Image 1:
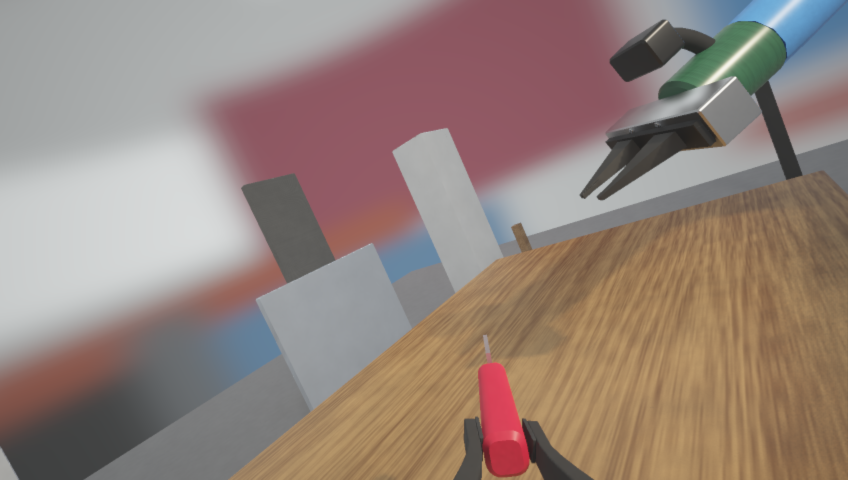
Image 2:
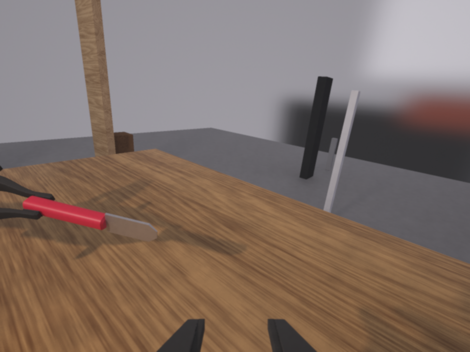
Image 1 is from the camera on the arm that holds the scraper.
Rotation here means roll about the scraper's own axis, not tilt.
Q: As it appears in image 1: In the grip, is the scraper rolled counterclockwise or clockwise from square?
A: Counterclockwise

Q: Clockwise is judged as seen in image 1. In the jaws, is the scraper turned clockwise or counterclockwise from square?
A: Counterclockwise

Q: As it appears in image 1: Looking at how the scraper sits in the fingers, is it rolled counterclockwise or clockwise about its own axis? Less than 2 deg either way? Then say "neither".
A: Counterclockwise

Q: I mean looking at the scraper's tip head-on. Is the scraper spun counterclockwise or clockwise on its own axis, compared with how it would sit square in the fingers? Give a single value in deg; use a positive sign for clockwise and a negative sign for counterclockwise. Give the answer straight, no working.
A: +12
